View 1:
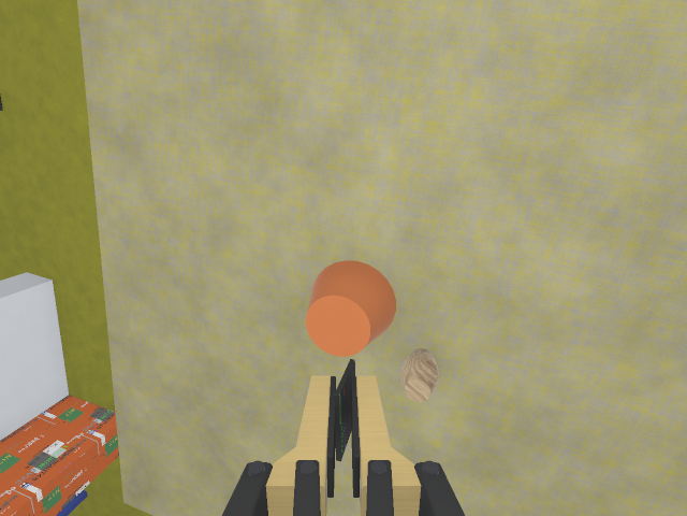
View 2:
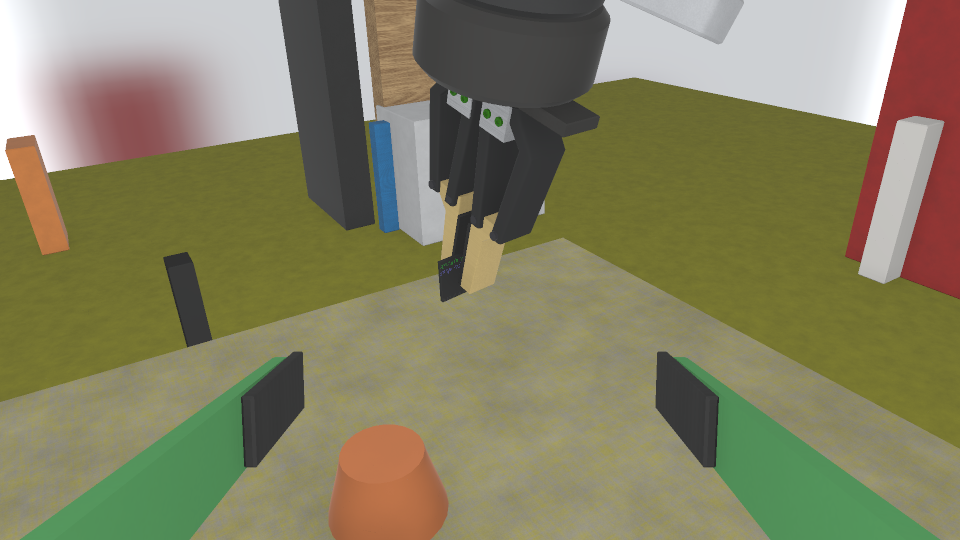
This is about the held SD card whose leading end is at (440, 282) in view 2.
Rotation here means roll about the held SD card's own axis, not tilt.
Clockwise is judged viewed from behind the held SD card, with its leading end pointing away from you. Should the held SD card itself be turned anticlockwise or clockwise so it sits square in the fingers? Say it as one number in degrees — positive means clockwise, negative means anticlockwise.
-16

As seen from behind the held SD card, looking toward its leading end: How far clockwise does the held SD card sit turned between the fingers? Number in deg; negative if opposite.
16

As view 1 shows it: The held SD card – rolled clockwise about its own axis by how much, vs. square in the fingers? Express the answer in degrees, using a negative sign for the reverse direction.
16

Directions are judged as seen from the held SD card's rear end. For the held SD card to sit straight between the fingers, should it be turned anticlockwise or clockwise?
anticlockwise
